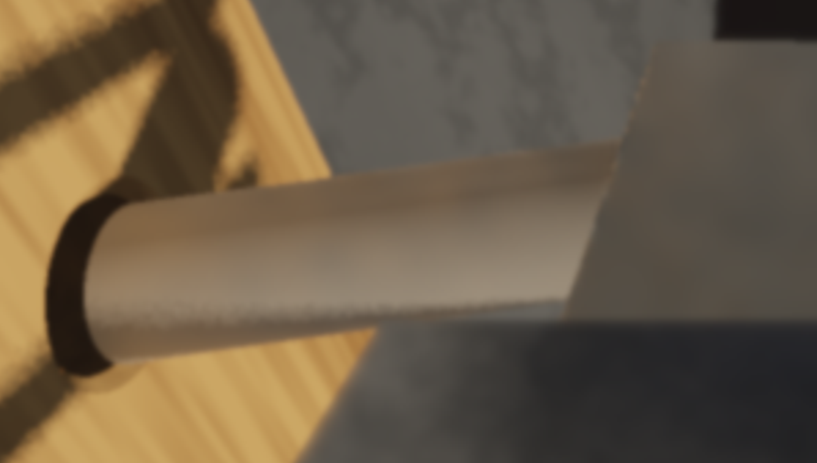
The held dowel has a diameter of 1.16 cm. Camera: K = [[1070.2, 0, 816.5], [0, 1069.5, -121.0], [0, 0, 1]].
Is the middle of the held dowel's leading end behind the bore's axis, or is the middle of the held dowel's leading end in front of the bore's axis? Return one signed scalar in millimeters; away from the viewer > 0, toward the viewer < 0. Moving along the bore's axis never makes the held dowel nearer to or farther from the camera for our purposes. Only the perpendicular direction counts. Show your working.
Leading end at (133, 282), bore at (116, 281)
Gap along the axis ≈ 0.4 mm
Pushed straight in, it lands at (128, 282)
Its miss has a component of 12.5 px away from the viewer
Scale that way ≈ 8.45 px/mm
Offset = 12.5 / 8.45 = 1.5 mm
Answer: 1.5

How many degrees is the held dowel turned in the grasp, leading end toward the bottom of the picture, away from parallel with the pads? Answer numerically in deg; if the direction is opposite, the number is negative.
7

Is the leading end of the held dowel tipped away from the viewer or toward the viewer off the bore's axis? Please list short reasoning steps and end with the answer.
Leading end at (133, 282)
30 mm back along its center line: (529, 226)
If it were straight, that would be at (526, 235)
The difference has a component of 3.4 px away from the viewer
At about 3.54 px/mm, that's 3.4 / 3.54 = 1.0 mm
Its tail end leans asin(1.0 / 30) = 2° that way, so its leading end points toward the viewer
Answer: Toward

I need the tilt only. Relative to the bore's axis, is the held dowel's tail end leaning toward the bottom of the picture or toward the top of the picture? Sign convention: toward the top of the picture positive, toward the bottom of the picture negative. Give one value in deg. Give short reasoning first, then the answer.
Leading end at (133, 282)
30 mm back along its center line: (529, 226)
If it were straight, that would be at (526, 235)
The difference has a component of 8.5 px toward the top of the picture
At about 13.51 px/mm, that's 8.5 / 13.51 = 0.6 mm
Its tail end leans asin(0.6 / 30) = 1° that way, so its leading end points toward the bottom of the picture
Answer: 1

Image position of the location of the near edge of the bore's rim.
(56, 288)

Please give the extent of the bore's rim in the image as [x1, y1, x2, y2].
[56, 191, 167, 375]

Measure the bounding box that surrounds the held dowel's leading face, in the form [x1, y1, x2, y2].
[85, 203, 175, 364]

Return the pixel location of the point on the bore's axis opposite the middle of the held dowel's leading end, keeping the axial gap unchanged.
(121, 280)
